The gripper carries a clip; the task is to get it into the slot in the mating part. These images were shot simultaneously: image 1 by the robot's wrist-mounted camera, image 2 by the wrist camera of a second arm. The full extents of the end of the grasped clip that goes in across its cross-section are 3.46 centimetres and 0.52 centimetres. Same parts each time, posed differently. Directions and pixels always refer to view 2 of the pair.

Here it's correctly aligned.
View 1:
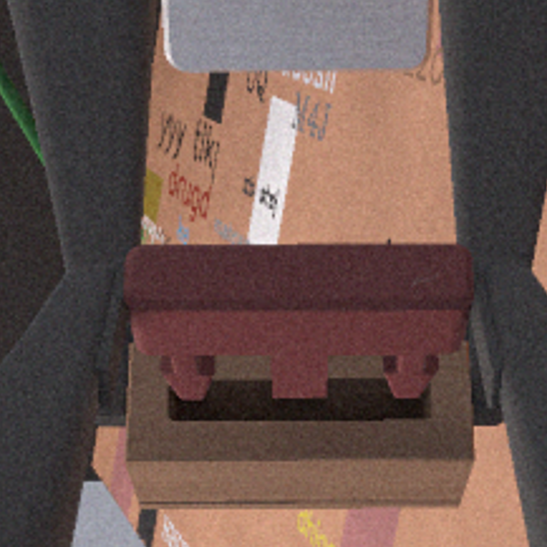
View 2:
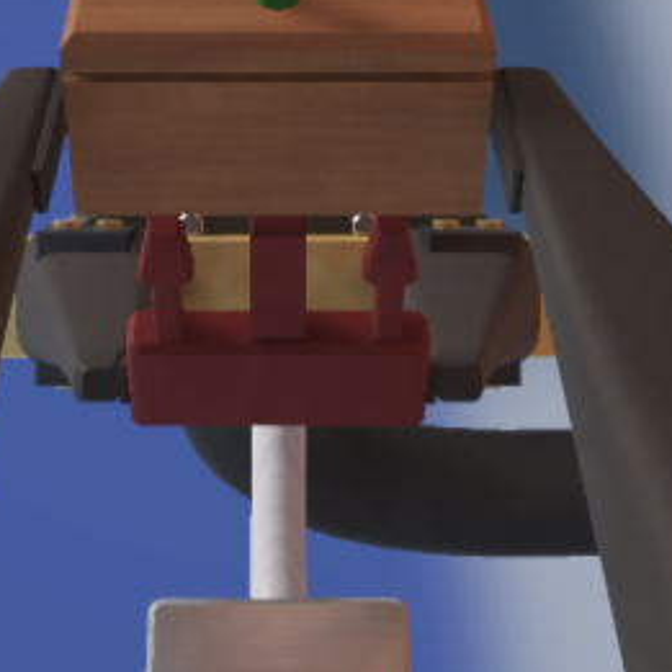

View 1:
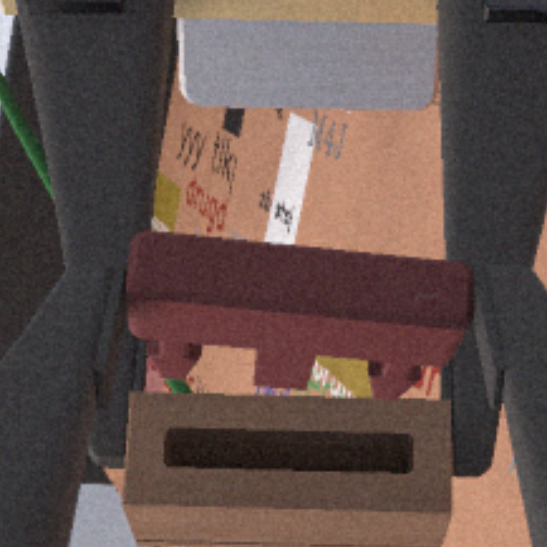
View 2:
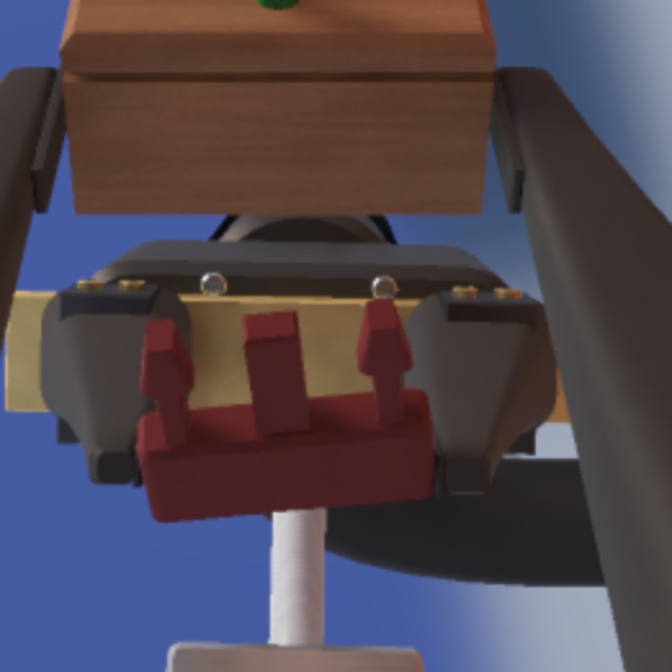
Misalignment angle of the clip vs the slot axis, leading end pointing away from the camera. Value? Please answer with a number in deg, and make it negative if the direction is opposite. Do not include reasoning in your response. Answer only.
-3

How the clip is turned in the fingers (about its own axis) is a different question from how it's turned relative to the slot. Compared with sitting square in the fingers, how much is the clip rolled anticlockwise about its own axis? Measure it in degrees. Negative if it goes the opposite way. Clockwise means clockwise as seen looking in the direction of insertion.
-4
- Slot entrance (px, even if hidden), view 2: (278, 172)
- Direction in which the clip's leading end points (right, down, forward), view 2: [-0.09, -0.80, -0.59]

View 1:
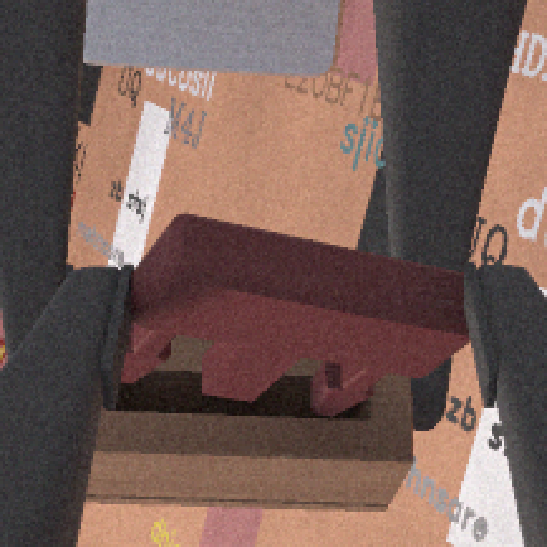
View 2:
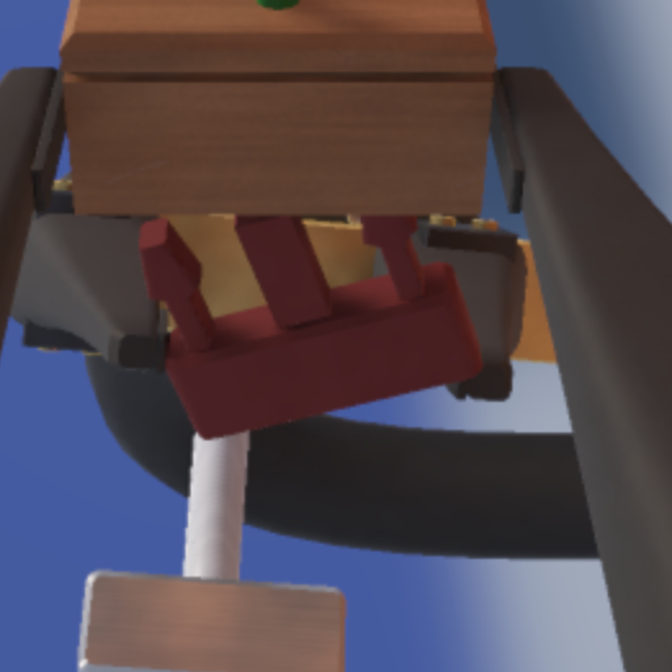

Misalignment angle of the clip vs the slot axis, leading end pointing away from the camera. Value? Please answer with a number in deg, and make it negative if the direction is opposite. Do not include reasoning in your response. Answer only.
2

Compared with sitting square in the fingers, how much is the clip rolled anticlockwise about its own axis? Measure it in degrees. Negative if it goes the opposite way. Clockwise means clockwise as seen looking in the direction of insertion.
1
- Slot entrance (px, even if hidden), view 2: (278, 172)
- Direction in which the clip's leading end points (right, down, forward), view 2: [-0.31, -0.81, -0.50]

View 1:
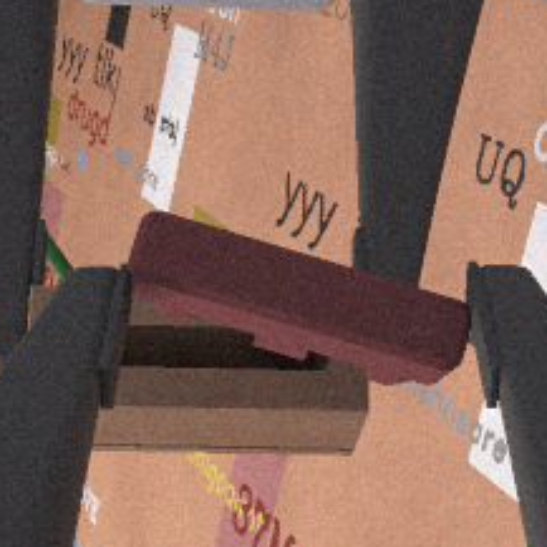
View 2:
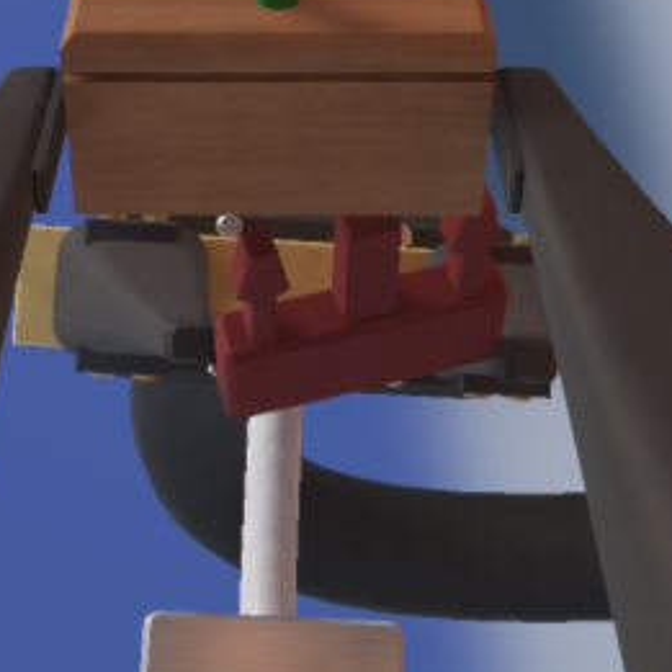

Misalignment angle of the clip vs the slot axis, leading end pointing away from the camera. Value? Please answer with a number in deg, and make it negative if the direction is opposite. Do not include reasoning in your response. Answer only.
-11

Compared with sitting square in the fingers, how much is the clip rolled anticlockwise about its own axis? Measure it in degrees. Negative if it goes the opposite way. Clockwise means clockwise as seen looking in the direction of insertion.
-16
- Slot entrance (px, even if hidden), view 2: (278, 172)
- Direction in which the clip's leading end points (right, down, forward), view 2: [0.00, -0.71, -0.70]
